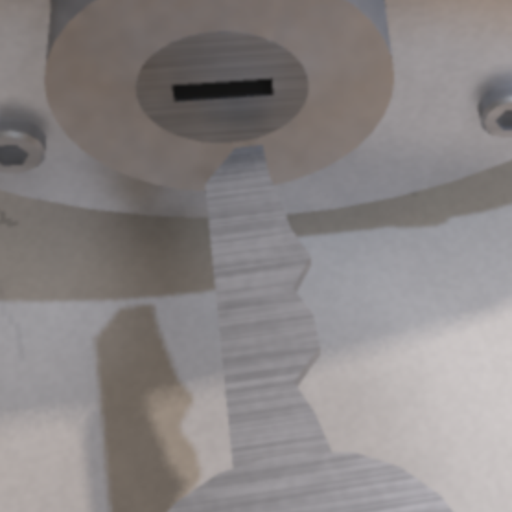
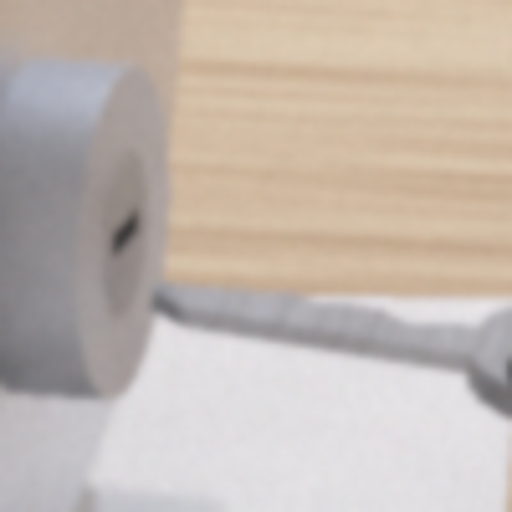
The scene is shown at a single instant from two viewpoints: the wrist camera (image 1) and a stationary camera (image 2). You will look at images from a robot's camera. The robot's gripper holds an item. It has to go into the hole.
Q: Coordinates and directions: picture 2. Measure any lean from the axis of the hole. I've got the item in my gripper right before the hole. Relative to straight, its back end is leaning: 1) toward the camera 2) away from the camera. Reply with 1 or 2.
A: 2
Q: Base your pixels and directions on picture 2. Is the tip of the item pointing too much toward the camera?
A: Yes
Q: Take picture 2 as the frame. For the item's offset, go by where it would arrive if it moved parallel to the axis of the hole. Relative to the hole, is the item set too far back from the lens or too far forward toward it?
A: Too far back from the lens, 3.5 mm.
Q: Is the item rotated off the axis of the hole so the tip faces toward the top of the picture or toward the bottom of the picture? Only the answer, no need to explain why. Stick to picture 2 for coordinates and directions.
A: Up
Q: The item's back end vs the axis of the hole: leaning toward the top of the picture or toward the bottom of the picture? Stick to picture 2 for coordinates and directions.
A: Down
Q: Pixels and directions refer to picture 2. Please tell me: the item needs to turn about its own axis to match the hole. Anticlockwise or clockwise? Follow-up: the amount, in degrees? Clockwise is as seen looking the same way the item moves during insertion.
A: 0°
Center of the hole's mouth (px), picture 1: (223, 89)
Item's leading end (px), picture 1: (249, 152)
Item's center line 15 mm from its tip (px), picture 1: (269, 319)
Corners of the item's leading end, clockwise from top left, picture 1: (234, 148), (262, 144), (264, 155), (236, 159)
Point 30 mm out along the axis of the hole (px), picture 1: (231, 437)
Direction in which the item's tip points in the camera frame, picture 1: [-0.17, -0.84, 0.52]
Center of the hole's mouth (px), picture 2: (125, 233)
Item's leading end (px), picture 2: (155, 295)
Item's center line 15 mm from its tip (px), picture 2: (335, 325)
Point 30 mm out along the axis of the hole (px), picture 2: (486, 258)
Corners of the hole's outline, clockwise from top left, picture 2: (138, 205), (138, 230), (111, 260), (111, 236)
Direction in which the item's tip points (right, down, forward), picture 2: [-0.99, -0.16, 0.05]
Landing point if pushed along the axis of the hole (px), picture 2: (131, 294)
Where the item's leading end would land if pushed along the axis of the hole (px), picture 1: (248, 133)
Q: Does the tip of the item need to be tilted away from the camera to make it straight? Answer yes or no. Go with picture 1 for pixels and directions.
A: yes
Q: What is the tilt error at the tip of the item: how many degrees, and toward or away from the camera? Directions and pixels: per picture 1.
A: 7° toward the camera
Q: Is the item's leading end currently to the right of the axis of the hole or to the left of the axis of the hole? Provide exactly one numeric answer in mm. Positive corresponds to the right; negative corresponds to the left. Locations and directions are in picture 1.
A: 2.0
